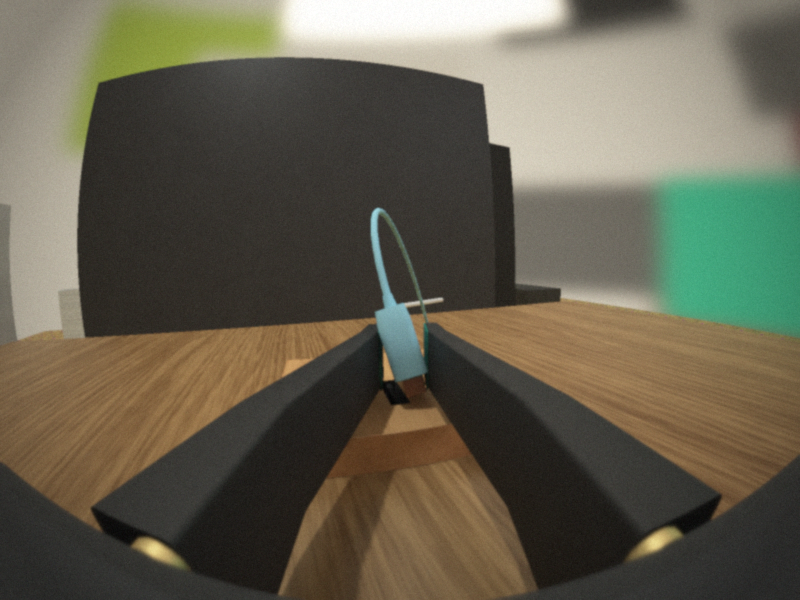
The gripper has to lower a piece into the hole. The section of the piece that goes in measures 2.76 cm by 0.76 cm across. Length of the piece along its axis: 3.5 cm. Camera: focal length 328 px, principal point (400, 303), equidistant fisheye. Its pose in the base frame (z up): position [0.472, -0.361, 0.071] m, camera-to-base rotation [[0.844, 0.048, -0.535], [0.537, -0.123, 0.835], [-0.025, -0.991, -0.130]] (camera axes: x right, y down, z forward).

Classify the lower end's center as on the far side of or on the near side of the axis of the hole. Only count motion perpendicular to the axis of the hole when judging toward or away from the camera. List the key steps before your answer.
Lower end at (416, 387), hole at (393, 391)
Gap along the axis ≈ 3.5 mm
Pushed straight in, it lands at (416, 394)
Its miss has a component of 4.0 px to the near side
Scale that way ≈ 0.91 px/mm
Offset = 4.0 / 0.91 = 4.4 mm
Answer: near side
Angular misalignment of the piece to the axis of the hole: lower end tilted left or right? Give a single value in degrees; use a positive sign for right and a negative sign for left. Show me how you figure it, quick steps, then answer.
Lower end at (416, 387)
30 mm back along its center line: (394, 318)
If it were straight, that would be at (415, 316)
The difference has a component of 20.8 px left
At about 2.48 px/mm, that's 20.8 / 2.48 = 8.4 mm
Its back end leans asin(8.4 / 30) = 16° that way, so its lower end points right
Answer: +16
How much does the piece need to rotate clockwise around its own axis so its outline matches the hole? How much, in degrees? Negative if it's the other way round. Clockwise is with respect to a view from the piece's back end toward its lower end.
-14
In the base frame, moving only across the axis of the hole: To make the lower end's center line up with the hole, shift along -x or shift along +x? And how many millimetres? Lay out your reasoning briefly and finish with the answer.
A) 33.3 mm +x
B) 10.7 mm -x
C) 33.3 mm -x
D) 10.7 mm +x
Move right ≈ -9.9 mm, along [0.85, 0.53, 0.00]
Move to the far side ≈ 4.4 mm, along [-0.53, 0.85, 0.00]
x: -9.9 × 0.85 + 4.4 × -0.53 = -10.7 mm
Answer: B
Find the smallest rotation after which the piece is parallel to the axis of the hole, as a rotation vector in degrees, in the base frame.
[0, 19, 0]
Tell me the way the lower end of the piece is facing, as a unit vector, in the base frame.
[0.33, 0.00, -0.94]
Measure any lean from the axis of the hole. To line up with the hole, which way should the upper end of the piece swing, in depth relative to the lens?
Toward the lens
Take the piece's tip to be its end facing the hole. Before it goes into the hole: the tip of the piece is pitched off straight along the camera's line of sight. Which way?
Toward the lens
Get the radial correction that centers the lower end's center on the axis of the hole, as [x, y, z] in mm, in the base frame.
[-10.7, -1.5, 0.0]
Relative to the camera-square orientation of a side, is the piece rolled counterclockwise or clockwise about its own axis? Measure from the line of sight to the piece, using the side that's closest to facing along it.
clockwise
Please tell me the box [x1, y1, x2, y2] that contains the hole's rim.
[378, 379, 411, 405]
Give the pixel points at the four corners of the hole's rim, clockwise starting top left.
(378, 381), (395, 379), (411, 403), (390, 405)
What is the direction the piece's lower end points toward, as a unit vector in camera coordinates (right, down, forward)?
[0.30, 0.95, -0.05]
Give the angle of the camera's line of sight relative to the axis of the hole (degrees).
67°
